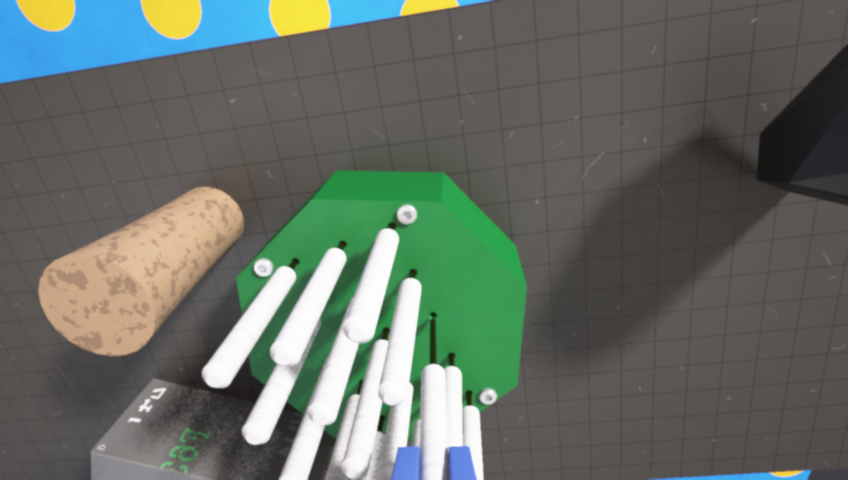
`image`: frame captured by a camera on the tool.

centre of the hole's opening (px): [433, 315]
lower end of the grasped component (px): [432, 317]
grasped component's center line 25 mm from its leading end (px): [433, 358]
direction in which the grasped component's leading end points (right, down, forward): [0.01, -0.39, 0.92]
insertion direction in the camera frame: [0.06, -0.39, 0.92]
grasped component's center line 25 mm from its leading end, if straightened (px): [429, 358]
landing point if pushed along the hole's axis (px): [432, 315]

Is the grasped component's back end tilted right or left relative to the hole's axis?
right

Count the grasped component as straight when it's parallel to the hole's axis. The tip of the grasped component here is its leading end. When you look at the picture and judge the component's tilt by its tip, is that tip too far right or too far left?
The tip is too far left.
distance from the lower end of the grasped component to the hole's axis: 0.1 mm
